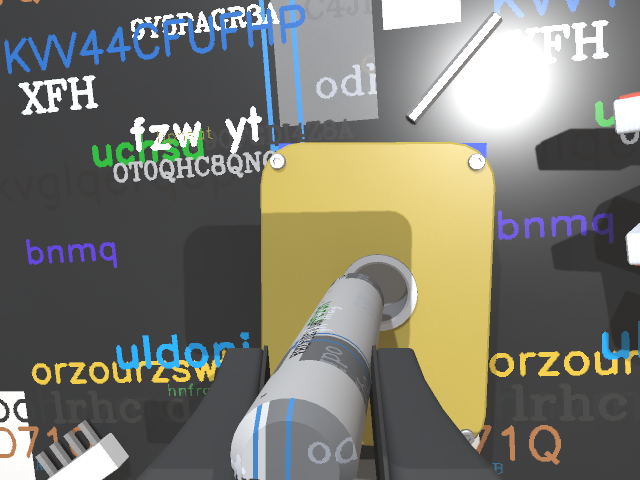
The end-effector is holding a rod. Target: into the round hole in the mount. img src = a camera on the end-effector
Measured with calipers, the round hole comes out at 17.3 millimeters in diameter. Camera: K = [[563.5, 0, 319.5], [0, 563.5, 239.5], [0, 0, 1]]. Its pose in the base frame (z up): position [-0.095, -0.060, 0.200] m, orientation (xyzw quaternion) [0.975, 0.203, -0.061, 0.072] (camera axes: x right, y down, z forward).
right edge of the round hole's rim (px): [407, 294]
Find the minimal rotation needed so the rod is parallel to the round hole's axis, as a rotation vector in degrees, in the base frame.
[0, 0, 0]
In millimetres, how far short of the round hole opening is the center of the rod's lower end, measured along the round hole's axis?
Unclear when looking along the axis: about 4 to 21 mm. A look from the side would help.
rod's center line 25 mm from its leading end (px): [346, 322]
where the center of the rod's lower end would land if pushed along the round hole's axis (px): [357, 294]
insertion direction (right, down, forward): [0.15, -0.11, 0.98]
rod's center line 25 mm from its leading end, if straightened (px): [346, 322]
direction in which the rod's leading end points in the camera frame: [0.15, -0.11, 0.98]
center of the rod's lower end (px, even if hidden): [355, 299]
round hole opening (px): [377, 293]
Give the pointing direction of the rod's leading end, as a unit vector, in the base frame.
[0.00, 0.00, -1.00]
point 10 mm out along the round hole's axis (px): [376, 300]
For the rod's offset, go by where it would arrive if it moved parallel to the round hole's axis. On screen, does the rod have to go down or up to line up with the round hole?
Up
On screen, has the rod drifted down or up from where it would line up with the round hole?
Down
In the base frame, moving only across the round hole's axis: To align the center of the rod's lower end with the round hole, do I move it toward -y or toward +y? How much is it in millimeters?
+y, 3 mm
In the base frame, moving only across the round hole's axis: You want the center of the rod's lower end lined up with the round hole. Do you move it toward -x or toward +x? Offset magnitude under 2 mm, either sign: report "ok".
+x
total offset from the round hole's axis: 6 mm
